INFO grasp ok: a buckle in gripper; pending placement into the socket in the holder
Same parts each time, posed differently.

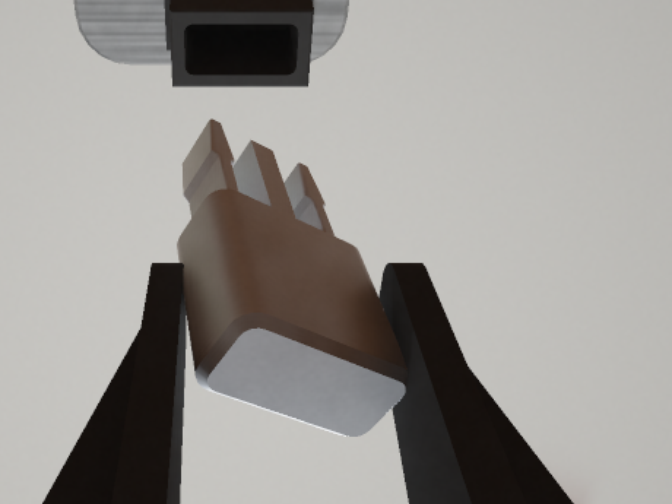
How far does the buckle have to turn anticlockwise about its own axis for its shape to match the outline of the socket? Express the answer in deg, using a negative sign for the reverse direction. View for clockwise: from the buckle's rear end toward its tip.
31
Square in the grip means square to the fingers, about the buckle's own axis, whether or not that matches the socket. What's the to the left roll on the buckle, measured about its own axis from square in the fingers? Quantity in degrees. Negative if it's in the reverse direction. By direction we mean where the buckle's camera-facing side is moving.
-31

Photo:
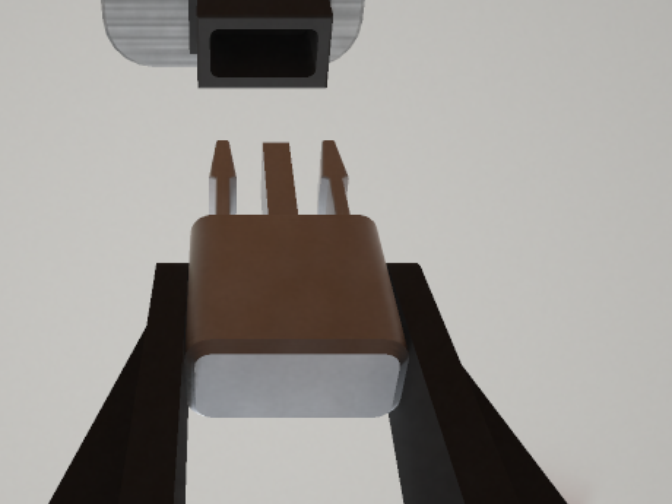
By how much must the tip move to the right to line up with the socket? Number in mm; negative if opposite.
0.0
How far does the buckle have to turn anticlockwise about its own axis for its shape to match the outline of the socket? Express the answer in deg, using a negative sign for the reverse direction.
0
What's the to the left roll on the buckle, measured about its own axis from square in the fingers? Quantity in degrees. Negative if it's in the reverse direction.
0

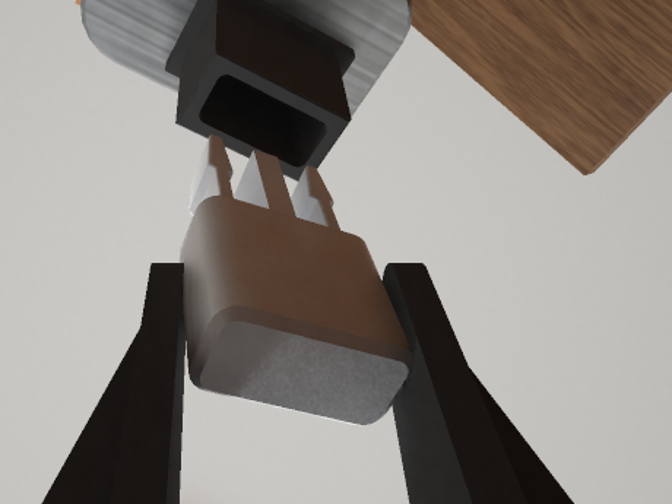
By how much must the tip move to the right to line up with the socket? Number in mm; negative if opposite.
1.7
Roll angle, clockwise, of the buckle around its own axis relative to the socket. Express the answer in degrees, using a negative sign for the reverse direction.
-7
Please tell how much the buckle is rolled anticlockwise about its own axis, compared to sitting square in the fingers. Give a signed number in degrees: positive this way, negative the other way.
-21

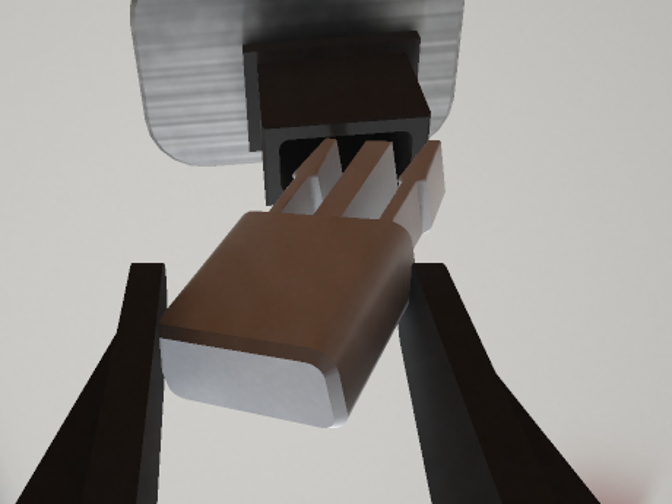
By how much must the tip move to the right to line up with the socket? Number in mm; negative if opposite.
-4.8
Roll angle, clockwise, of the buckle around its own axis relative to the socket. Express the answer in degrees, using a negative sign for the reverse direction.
-10
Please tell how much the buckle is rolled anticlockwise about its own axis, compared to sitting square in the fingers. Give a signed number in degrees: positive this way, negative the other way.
16

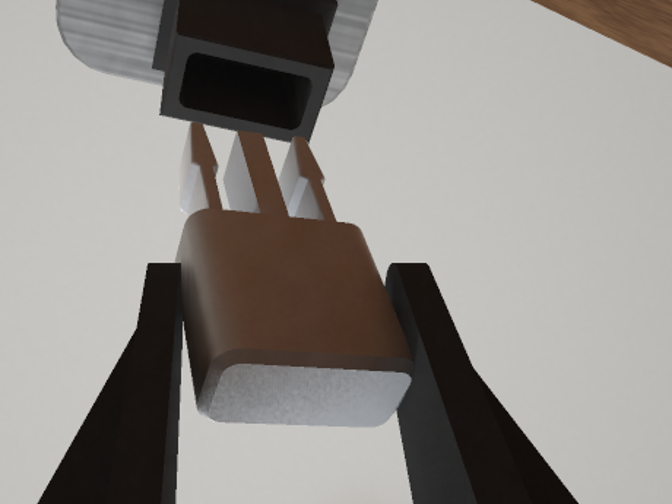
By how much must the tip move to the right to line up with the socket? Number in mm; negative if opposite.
0.9
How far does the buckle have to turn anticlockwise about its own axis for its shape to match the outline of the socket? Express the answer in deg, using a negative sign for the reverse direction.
0
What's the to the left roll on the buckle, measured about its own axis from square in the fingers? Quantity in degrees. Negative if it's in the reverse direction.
-14

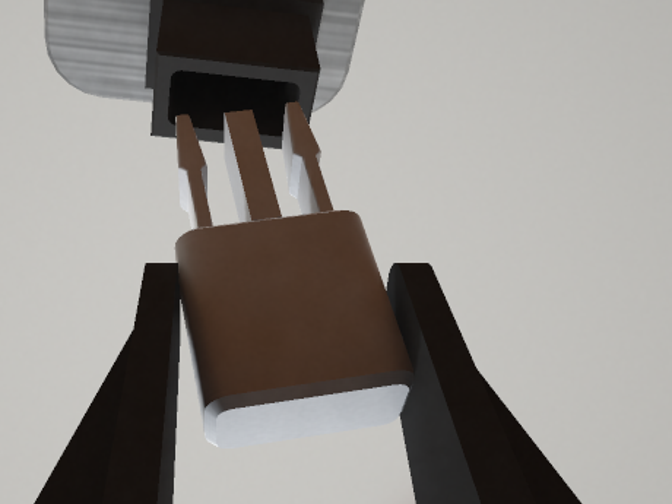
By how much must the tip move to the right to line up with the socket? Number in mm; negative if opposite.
-0.4
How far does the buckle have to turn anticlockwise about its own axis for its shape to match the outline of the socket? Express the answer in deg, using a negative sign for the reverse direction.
-8
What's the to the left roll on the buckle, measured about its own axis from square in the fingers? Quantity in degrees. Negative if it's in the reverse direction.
0

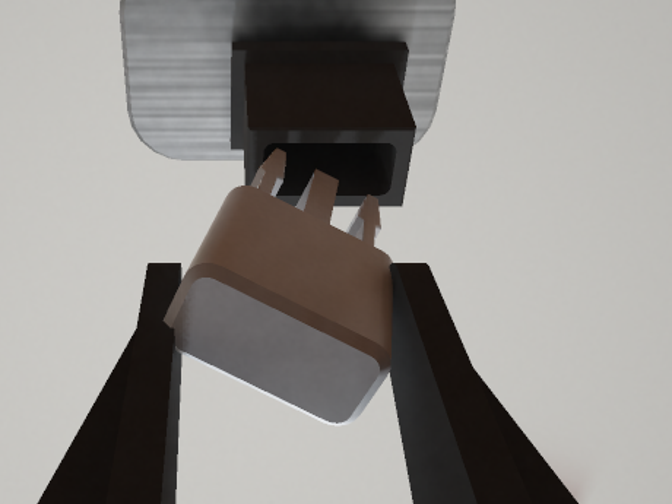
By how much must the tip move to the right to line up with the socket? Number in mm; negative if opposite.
2.4
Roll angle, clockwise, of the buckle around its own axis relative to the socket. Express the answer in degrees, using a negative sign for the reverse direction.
23
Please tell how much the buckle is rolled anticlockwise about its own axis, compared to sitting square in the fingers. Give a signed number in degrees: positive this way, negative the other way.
-24

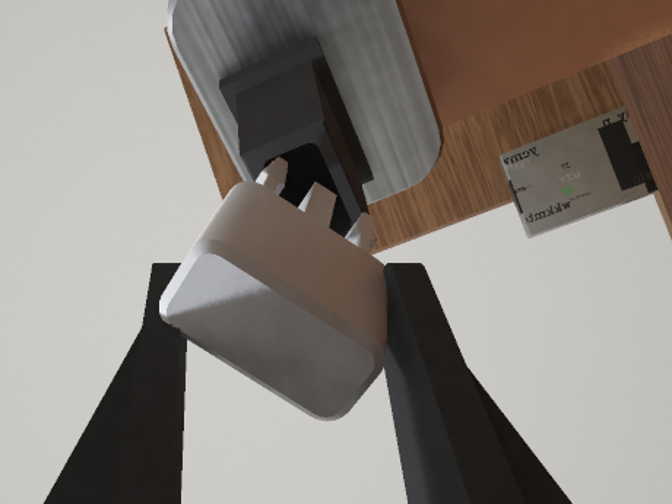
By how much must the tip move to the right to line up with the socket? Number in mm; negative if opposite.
0.2
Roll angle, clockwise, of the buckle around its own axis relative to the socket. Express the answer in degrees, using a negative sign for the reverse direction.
-35
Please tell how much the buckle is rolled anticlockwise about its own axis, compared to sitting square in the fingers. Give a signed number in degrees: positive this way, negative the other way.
-31
